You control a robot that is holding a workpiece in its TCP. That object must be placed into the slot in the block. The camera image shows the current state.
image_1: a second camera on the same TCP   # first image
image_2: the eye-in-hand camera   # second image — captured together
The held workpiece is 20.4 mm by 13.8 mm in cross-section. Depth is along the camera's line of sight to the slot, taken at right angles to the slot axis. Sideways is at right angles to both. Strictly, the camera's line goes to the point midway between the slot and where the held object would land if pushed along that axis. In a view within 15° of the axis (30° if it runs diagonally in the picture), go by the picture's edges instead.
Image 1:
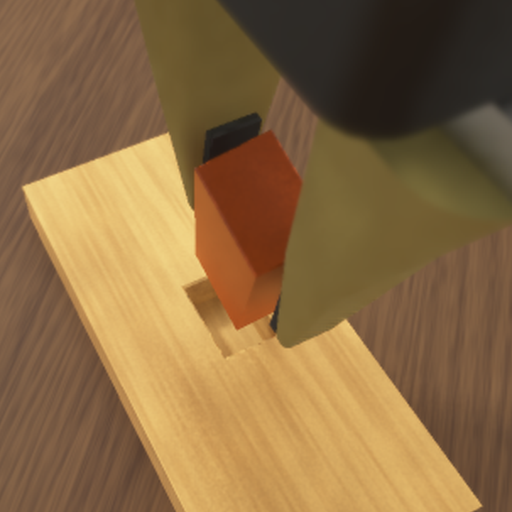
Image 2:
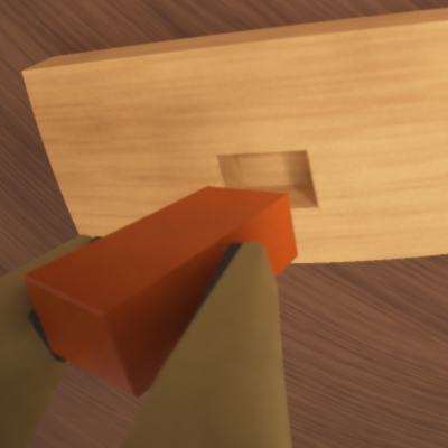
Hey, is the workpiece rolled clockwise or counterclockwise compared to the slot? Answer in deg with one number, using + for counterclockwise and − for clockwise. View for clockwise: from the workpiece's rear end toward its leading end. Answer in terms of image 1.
0
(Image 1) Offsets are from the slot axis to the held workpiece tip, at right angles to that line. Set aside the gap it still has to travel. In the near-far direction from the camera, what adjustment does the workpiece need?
Move it nearer the camera.
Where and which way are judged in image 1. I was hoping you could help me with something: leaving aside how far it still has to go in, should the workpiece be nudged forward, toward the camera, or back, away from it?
forward
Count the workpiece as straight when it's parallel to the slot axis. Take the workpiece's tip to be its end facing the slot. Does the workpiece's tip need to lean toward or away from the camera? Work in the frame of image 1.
It needs to lean toward the camera.
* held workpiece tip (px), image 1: [242, 278]
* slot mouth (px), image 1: [231, 309]
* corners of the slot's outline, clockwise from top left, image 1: [184, 287], [236, 265], [280, 332], [225, 356]
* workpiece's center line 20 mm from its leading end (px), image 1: [249, 253]
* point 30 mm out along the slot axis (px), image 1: [247, 237]
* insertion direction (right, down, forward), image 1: [0.03, 0.47, 0.88]
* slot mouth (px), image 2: [266, 183]
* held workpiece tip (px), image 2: [251, 220]
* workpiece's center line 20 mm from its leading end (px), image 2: [192, 259]
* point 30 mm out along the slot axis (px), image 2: [225, 265]
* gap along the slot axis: 13.4 mm
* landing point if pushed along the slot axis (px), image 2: [267, 187]
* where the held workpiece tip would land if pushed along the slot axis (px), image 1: [235, 307]
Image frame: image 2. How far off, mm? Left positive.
-0.7 mm
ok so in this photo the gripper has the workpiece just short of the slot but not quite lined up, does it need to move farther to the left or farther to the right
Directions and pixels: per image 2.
farther to the left
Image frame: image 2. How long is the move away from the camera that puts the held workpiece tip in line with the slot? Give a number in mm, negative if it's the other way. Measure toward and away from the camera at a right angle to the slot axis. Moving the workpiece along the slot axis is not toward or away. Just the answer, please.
-0.9
